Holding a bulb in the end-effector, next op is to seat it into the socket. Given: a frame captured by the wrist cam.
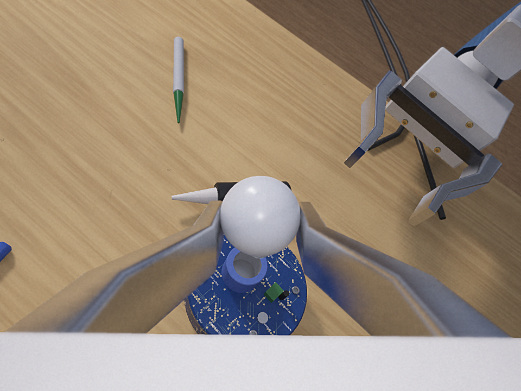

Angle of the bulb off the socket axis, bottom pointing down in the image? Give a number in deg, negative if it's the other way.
-3
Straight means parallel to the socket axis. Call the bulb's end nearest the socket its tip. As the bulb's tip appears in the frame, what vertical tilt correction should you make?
Tip tilted down
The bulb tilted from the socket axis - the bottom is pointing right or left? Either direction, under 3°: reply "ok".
Right
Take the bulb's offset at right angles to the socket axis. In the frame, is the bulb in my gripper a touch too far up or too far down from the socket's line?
up
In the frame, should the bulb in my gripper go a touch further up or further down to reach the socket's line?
down
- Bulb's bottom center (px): x=259, y=244
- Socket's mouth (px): x=247, y=264
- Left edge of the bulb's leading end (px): x=245, y=244
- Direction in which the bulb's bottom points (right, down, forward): [-0.01, 0.48, 0.88]
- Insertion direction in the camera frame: [-0.27, 0.50, 0.82]
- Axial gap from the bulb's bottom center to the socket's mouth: 24.2 mm
